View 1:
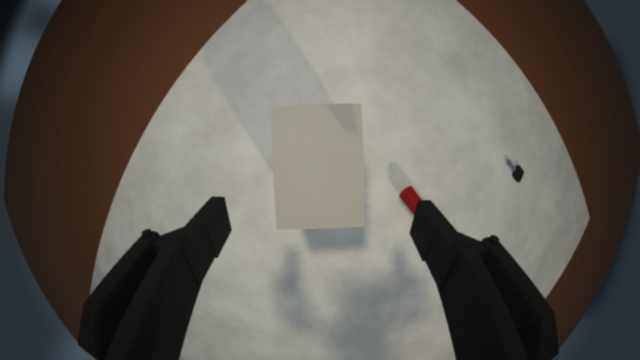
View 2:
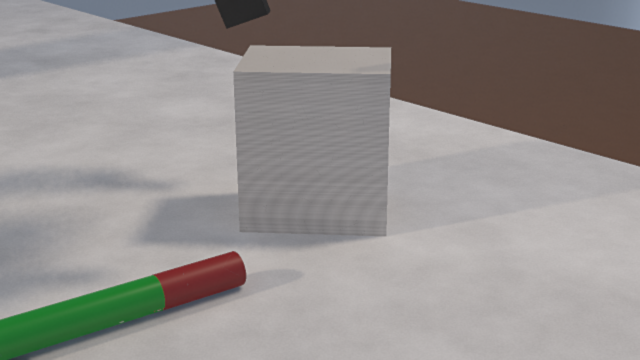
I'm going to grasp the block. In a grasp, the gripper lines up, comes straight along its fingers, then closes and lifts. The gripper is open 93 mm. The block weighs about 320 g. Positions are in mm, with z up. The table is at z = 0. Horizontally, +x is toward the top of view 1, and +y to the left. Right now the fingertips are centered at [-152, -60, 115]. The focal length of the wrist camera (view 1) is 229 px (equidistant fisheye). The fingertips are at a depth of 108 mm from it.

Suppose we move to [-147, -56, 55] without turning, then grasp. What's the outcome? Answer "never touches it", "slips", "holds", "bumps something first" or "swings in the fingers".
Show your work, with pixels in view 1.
Open fingertips: [254, 188] and [378, 190]
Their height above the table: 55 mm
Way in: clear.
The fingers overlap it by 36 mm from their tips.
Width at the pads: 55 mm
Once gripped, the pads press on it head-on.
Weight: about 320 g
Center of mass: [319, 165]
The pads can hold that.
Answer: holds

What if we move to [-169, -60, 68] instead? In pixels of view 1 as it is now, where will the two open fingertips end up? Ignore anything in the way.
[255, 221] and [386, 223]

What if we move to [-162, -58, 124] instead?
[220, 238] and [415, 242]

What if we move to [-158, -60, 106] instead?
[235, 219] and [406, 222]

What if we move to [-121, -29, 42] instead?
[227, 154] and [341, 155]
